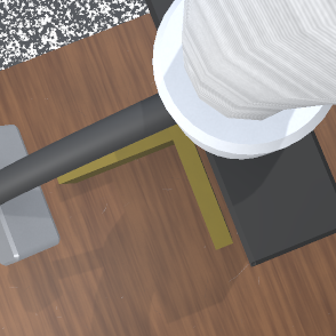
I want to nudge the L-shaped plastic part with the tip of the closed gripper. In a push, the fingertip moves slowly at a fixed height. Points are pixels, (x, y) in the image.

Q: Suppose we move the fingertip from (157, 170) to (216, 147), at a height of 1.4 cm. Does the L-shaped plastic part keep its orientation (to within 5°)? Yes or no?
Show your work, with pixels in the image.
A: In the image, it goes mostly right.
The center of mass is at (161, 168).
The push's line passes through the center of mass.
Pushing right, through the center of mass, slides it with almost no turn.
Answer: Yes
